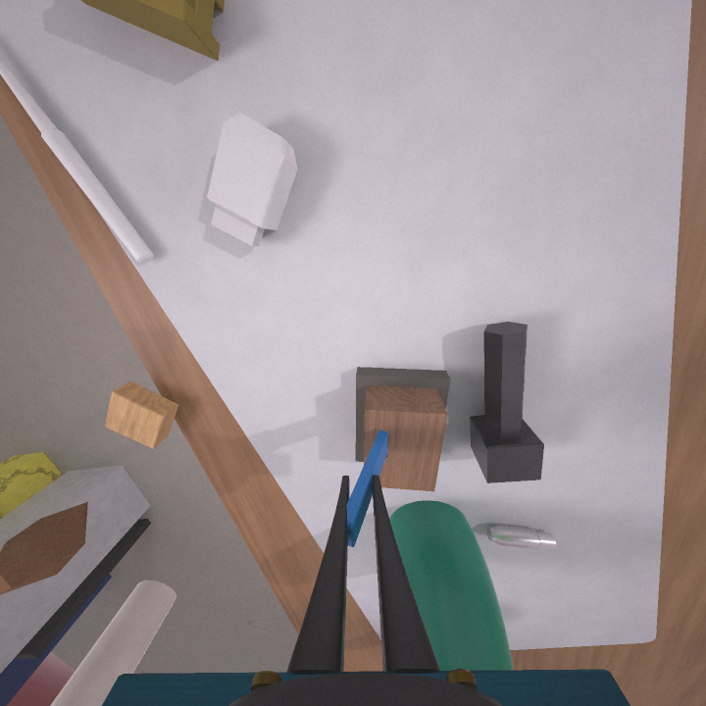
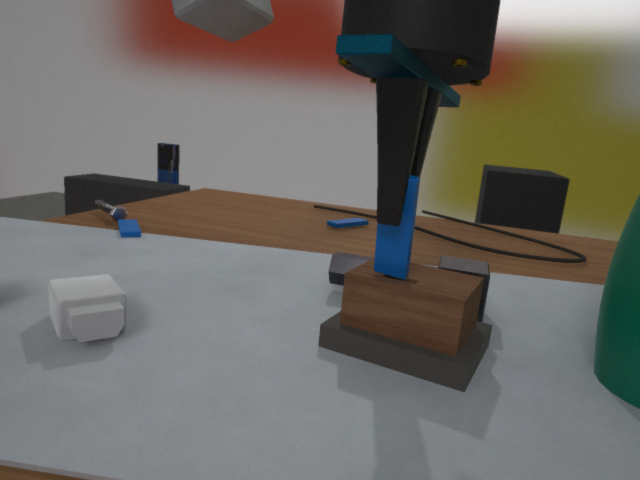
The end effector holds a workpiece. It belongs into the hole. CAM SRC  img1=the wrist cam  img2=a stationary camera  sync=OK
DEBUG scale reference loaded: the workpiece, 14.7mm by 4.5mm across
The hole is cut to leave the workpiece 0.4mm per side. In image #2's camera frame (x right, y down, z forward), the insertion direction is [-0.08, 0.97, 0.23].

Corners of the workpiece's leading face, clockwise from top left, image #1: (381, 430), (387, 431), (386, 450), (380, 449)
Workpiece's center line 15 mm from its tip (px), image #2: (393, 244)
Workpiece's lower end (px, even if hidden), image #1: (383, 440)
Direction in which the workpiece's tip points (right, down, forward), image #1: [0.37, -0.42, 0.83]
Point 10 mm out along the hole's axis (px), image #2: (403, 256)
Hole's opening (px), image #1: (383, 446)
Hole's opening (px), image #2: (400, 278)
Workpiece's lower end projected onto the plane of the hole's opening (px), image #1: (383, 439)
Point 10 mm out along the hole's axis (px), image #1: (383, 461)
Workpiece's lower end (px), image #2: (390, 273)
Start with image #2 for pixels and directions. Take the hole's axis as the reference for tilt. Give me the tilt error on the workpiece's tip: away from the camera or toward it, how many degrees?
Away from the camera, 17°
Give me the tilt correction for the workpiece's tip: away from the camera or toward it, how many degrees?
Toward the camera, 17°
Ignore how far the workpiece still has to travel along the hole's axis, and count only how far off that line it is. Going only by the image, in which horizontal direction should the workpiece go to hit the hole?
Rightward
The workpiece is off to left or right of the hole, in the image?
Left
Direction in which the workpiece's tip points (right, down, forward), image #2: [-0.01, 0.86, 0.50]
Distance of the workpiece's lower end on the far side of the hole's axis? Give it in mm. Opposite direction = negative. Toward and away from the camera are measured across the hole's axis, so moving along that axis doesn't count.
2
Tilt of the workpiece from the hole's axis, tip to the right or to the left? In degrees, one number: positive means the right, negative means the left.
1
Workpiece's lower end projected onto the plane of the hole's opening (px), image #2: (390, 276)
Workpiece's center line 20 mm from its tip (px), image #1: (371, 472)
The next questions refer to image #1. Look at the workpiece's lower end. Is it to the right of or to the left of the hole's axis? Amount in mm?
0 mm
